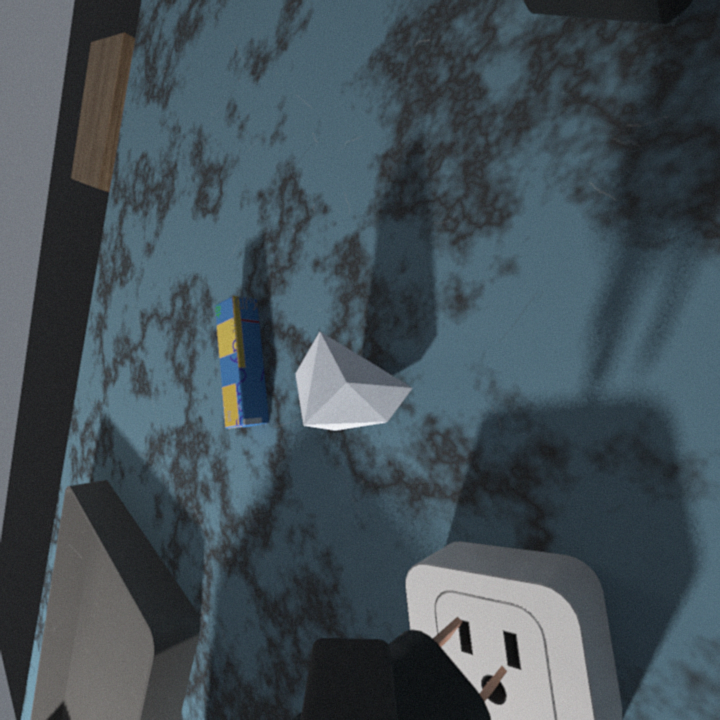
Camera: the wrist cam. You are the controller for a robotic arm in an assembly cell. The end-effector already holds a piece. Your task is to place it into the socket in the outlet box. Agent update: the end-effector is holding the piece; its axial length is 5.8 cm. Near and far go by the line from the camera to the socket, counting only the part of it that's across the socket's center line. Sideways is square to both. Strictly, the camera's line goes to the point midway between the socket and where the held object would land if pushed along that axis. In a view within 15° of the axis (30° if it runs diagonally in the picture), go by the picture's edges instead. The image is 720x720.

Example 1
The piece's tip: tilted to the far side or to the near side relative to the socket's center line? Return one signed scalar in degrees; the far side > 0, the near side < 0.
1

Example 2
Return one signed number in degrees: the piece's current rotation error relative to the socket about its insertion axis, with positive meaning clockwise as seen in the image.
40

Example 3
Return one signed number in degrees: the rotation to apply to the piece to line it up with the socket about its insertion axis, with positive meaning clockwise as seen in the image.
-40

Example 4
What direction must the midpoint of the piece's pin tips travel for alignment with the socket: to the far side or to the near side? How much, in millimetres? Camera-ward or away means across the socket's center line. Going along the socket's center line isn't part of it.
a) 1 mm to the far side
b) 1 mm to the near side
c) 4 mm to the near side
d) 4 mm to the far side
d
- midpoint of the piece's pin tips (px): x=464, y=665
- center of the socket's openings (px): x=490, y=664
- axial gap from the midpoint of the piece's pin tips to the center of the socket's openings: 12 mm
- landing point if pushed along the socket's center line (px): x=486, y=641
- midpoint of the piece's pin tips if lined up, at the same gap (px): x=469, y=690
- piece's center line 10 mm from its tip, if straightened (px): x=443, y=688
